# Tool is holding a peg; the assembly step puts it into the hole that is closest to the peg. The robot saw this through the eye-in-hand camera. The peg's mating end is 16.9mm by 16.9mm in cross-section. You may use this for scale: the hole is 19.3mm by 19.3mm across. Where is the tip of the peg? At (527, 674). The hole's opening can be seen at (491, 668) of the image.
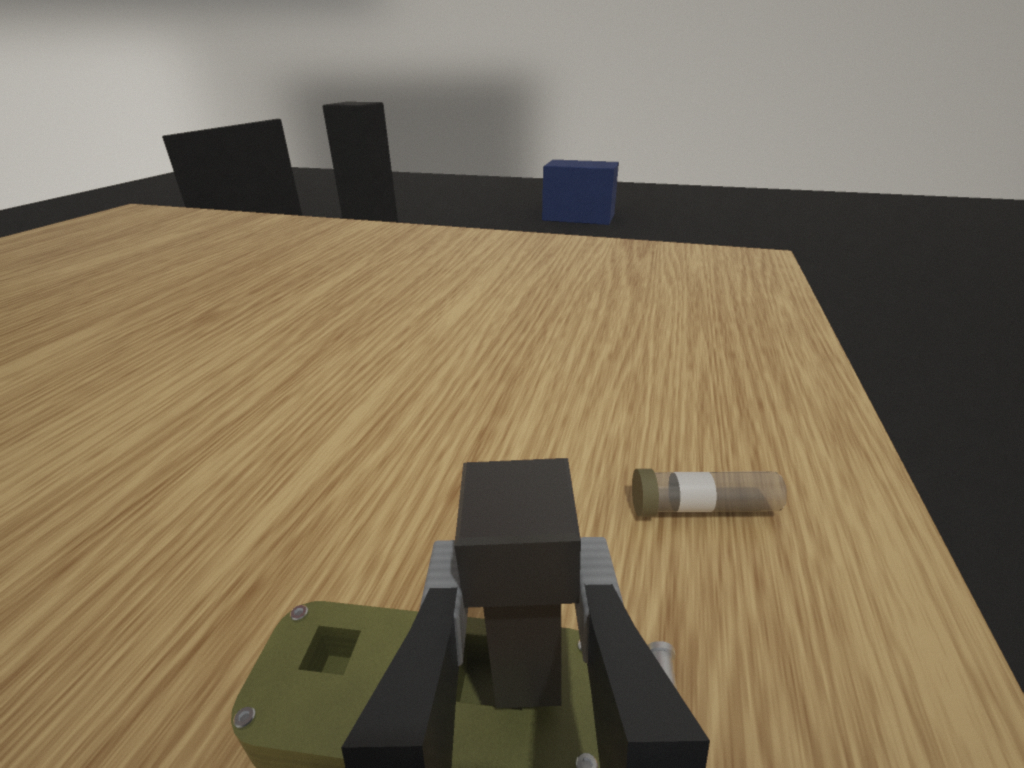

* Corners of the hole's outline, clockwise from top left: (464, 633), (528, 640), (521, 709), (450, 700)
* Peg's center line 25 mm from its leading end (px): (524, 617)
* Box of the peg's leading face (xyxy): [496, 643, 561, 708]
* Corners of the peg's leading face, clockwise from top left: (497, 645), (556, 643), (561, 705), (496, 708)
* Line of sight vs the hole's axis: 29°
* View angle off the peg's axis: 29°
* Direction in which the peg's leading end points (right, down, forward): [0.05, 0.85, 0.53]
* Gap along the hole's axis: 3 mm
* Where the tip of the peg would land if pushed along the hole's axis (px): (527, 680)
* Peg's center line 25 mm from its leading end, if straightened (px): (528, 618)
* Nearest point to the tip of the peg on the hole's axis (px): (491, 662)

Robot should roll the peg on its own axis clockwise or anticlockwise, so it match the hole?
clockwise

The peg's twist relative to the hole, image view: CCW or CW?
CCW

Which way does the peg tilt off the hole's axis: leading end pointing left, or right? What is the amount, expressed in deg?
2° right

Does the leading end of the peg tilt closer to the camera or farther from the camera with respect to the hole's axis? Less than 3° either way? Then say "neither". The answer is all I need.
neither

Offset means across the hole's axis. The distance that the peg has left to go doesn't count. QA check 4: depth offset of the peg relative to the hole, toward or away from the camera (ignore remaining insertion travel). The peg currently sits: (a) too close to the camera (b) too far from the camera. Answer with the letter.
a

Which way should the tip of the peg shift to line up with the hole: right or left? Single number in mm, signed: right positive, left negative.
-10

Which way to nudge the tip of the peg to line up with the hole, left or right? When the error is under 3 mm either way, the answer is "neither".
Left
